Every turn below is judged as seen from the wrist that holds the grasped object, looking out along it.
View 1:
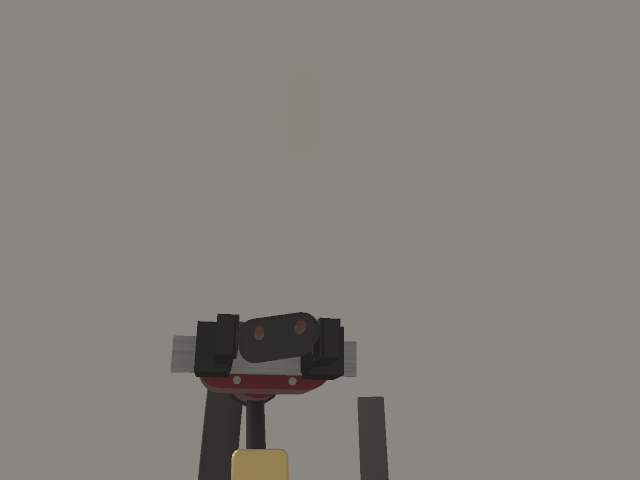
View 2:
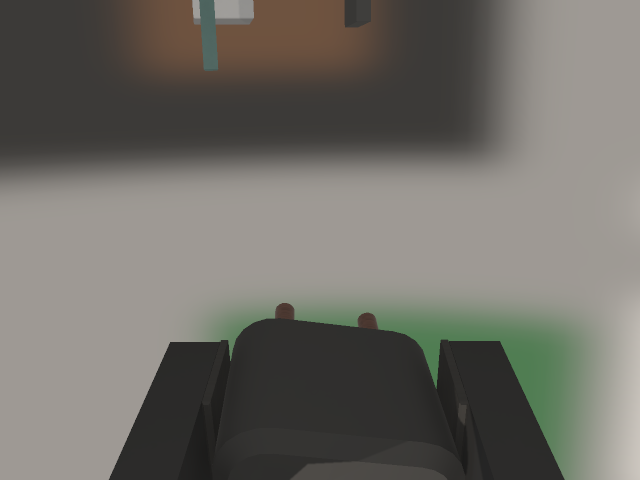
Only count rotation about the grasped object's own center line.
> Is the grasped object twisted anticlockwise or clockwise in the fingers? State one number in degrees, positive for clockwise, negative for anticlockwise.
9.8

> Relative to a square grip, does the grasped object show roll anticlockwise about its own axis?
no

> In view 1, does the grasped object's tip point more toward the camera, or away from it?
toward
